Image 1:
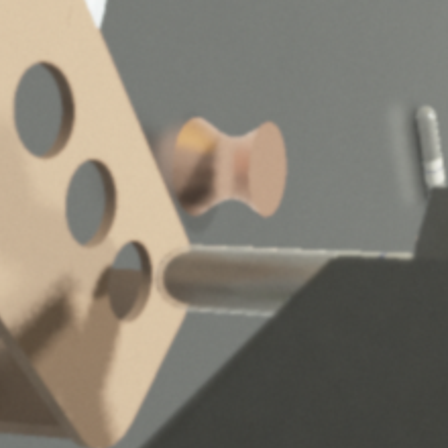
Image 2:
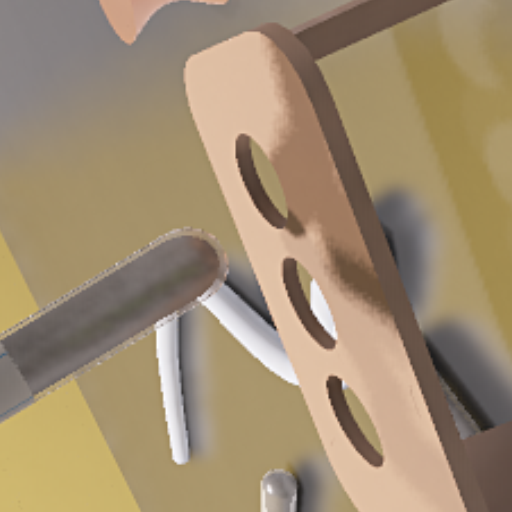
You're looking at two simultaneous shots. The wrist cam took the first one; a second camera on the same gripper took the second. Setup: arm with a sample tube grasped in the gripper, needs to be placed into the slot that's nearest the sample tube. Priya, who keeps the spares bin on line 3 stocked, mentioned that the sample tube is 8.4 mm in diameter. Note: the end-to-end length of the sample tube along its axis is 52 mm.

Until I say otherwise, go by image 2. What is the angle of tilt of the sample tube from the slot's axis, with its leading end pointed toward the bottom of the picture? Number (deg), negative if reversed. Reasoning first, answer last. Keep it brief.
Leading end at (219, 246)
20 mm back along its center line: (61, 341)
If it were straight, that would be at (48, 319)
The difference has a component of 24.4 px toward the bottom of the picture
At about 8.98 px/mm, that's 24.4 / 8.98 = 2.7 mm
Its tail end leans asin(2.7 / 20) = 8° that way, so its leading end points toward the top of the picture
=> -8
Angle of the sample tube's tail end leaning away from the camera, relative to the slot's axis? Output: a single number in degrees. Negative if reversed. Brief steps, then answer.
If it were straight, the sample tube would be seen about 76° from end-on
It's seen about 72° from end-on
Its tail end leans 76 - 72 = 4° nearer to the camera, so its leading end points further from the camera
=> -4
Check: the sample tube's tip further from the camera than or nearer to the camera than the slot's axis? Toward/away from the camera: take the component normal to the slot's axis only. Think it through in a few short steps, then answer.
Image 2: leading end at (219, 246), slot at (260, 181)
Image 1: leading end at (162, 276), slot at (131, 281)
Let g be the gap along the axis, d the offset away from image 2's camera, and s the offset downward in image 2
s ≈ 4.7 mm
In image 2 it looks 6.3 mm out along the axis: 0.96 g + 0.3 d - 0.01 s = 6.3
In image 1 it looks -0.9 mm across the axis (down is positive): -0.86 d - 0.51 s = -0.9
Solving: g = 7.2 mm, d = -1.7 mm
=> nearer
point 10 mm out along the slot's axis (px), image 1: (199, 285)
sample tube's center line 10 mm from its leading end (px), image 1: (228, 279)
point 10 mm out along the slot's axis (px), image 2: (174, 219)
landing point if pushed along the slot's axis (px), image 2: (283, 219)
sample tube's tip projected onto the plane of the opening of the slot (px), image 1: (112, 273)
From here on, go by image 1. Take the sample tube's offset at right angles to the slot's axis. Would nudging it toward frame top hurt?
Yes
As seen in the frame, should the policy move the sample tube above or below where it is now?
Below
